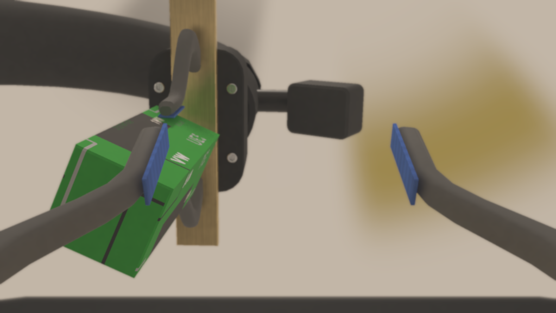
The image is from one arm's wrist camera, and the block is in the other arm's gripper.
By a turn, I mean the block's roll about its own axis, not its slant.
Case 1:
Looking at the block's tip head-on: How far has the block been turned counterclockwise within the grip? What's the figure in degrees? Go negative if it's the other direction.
-24
